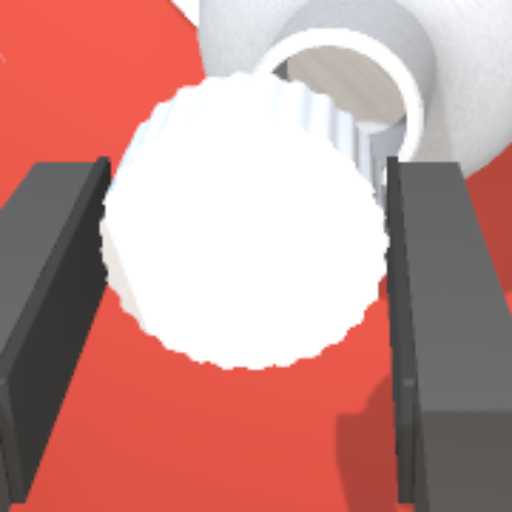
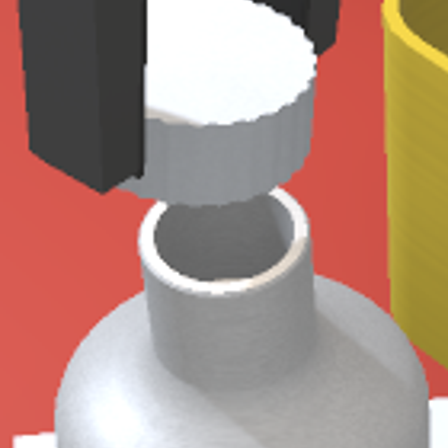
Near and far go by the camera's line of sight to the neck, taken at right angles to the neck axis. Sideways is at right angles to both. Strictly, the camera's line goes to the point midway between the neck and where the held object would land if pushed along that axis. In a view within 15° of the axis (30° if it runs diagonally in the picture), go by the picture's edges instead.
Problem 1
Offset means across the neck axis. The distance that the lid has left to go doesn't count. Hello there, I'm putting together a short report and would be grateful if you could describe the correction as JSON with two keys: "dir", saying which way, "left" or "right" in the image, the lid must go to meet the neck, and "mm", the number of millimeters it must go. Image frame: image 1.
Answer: {"dir": "right", "mm": 4.0}
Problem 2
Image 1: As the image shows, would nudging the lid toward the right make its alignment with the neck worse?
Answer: No
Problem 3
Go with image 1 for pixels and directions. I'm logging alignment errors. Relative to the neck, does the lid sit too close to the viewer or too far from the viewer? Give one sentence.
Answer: It sits too far from the viewer.
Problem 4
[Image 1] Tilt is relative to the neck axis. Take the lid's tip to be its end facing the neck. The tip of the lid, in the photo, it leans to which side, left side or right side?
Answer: left
